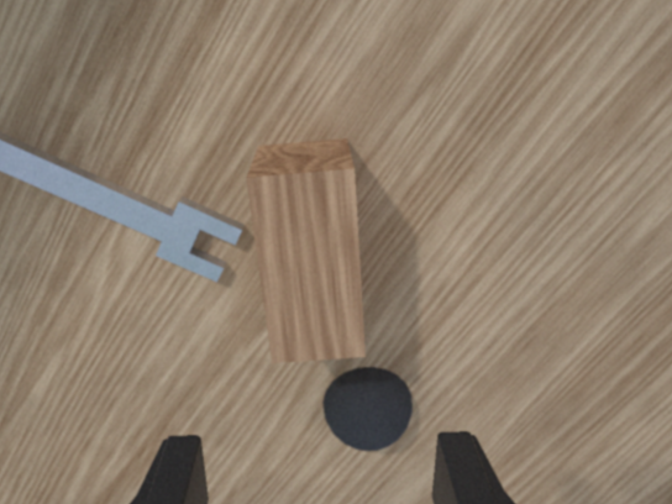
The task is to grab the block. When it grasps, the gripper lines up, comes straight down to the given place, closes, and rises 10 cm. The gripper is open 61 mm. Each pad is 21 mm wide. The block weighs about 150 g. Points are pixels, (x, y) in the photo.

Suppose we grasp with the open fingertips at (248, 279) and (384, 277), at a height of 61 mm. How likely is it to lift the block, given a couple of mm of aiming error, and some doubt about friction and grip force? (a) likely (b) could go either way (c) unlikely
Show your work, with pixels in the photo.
Way in: clear.
Between the pads: nothing. They close 3 mm short of it.
Answer: c
